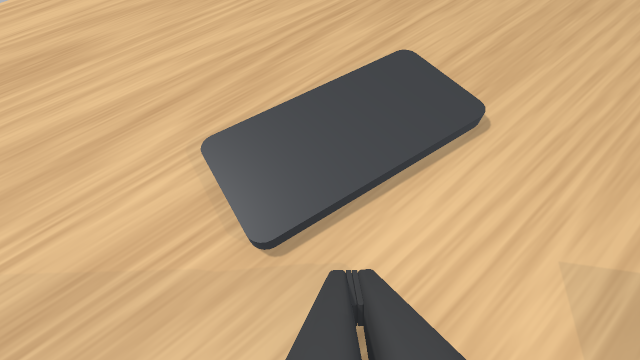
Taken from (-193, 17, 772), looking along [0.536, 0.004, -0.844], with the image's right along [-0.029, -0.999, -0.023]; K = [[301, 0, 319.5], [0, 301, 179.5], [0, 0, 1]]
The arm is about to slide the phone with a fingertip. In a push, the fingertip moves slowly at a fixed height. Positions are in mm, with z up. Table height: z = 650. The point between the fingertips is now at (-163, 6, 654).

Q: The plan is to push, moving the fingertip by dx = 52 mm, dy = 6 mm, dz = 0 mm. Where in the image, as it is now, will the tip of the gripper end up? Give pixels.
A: (329, 169)

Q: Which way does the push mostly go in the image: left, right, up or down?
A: up

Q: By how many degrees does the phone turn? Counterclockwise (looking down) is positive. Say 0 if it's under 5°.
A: -14
